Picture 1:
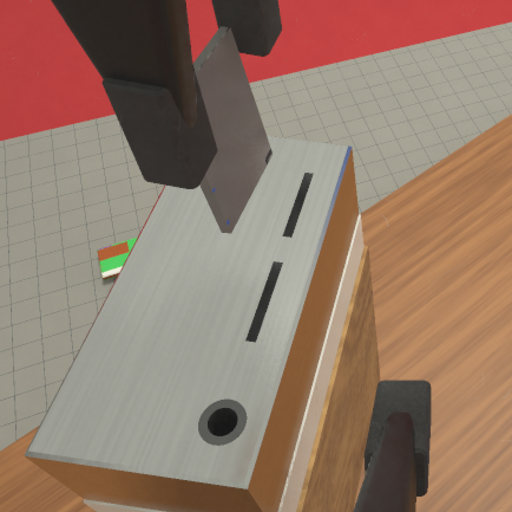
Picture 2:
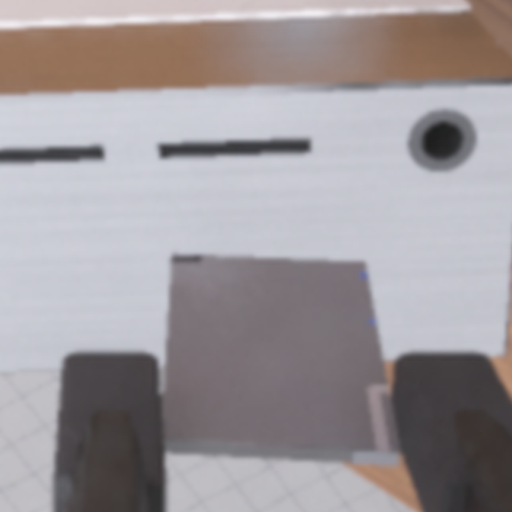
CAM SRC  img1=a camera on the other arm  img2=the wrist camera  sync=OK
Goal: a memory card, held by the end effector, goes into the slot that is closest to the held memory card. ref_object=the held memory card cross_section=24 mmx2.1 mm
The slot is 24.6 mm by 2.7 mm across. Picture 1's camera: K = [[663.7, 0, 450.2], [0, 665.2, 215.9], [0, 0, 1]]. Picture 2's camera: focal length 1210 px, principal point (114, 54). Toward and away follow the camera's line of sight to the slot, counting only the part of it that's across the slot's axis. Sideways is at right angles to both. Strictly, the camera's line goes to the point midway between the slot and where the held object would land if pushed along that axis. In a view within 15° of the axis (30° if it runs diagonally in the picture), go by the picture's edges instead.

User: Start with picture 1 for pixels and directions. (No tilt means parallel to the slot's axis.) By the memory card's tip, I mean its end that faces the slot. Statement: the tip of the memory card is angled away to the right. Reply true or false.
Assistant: true
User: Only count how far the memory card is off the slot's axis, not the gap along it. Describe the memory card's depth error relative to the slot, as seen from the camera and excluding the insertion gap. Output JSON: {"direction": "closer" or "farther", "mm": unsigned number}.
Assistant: {"direction": "closer", "mm": 2.2}
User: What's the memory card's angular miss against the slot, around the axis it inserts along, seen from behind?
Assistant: 2.2 degrees clockwise
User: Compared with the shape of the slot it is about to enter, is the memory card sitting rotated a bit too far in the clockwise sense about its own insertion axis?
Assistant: Yes
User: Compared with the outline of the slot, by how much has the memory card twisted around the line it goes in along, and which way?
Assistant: Clockwise, 2.2°.
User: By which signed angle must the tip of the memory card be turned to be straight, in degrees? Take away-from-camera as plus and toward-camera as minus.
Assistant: +7.5°
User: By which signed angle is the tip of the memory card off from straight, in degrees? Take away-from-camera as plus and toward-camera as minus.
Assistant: -7.5°
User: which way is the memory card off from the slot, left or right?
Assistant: right
